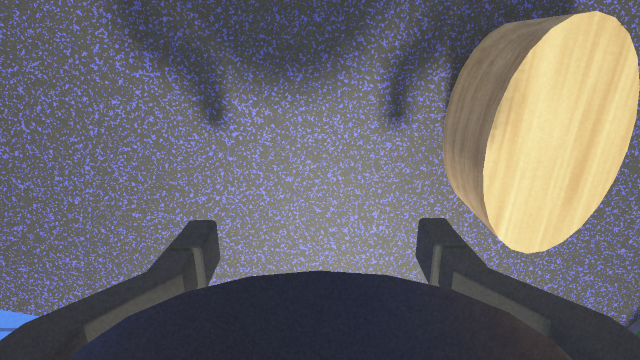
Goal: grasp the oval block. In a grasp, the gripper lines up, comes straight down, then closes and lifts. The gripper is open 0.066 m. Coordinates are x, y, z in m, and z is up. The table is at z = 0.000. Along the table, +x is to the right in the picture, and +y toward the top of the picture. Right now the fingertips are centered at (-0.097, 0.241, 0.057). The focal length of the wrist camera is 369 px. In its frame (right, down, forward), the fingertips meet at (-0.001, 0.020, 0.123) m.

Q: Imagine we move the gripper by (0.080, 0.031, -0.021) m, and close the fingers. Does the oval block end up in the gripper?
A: Yes.
